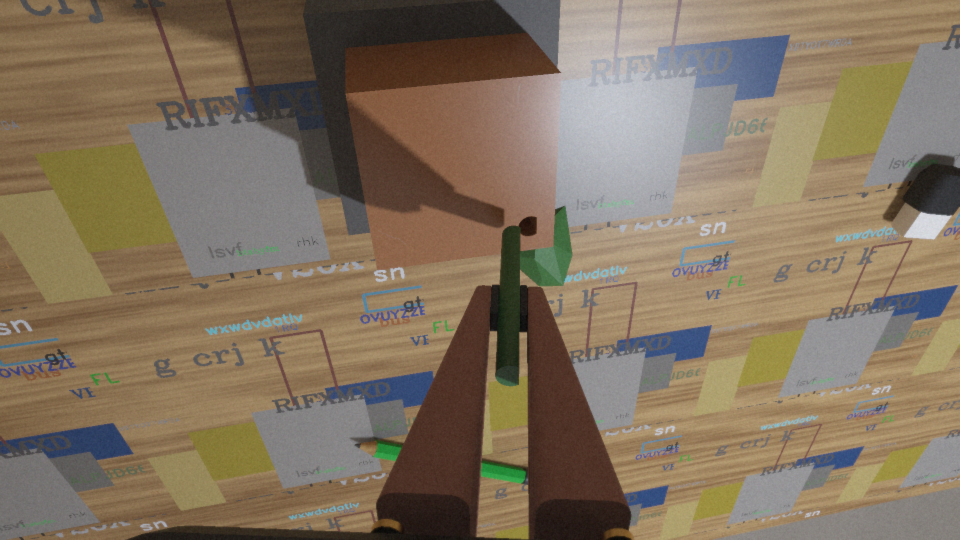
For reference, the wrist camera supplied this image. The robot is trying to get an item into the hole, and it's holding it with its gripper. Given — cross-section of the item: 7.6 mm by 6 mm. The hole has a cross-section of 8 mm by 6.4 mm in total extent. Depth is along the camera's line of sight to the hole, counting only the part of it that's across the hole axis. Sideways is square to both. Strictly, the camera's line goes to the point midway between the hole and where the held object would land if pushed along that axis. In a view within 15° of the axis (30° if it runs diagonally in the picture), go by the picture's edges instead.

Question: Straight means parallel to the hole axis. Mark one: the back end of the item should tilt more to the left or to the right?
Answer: right
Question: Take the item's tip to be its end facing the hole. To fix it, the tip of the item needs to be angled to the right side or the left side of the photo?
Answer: It needs to be angled to the left side.
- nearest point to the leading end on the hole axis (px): (534, 237)
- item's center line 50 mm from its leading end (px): (511, 344)
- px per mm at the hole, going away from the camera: 2.4
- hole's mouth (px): (529, 226)
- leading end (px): (513, 235)
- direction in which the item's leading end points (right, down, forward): [0.04, -0.62, 0.78]
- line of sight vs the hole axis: 36°
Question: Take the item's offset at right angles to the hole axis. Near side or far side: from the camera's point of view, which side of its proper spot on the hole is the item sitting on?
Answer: Near side
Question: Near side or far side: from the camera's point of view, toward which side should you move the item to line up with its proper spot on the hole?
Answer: Far side
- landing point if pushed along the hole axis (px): (509, 224)
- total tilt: 14°
